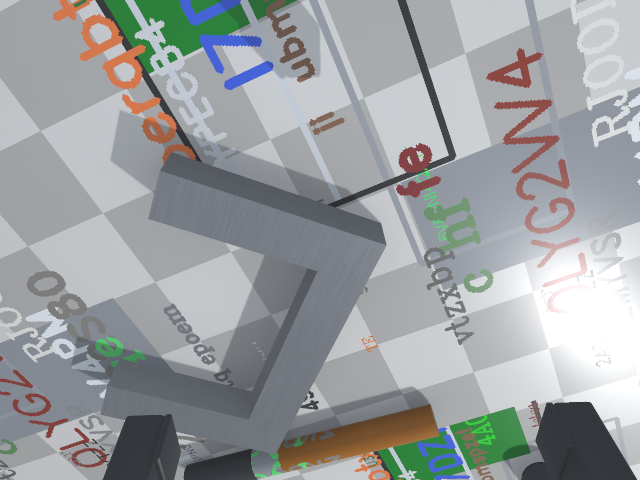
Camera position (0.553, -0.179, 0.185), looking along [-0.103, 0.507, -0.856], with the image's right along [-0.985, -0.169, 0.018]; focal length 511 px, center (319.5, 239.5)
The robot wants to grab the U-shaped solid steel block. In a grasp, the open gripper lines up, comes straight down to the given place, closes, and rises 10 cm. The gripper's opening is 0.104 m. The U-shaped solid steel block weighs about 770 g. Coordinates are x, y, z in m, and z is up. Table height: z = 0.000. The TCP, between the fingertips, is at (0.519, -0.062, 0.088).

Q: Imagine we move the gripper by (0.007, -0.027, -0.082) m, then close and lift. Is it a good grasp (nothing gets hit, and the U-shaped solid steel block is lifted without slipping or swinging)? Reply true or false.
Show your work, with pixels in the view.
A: Open fingertips: (205, 211) and (469, 204)
Their height above the table: 0.007 m
Way in: a finger hits the U-shaped solid steel block at (201, 234).
Answer: false
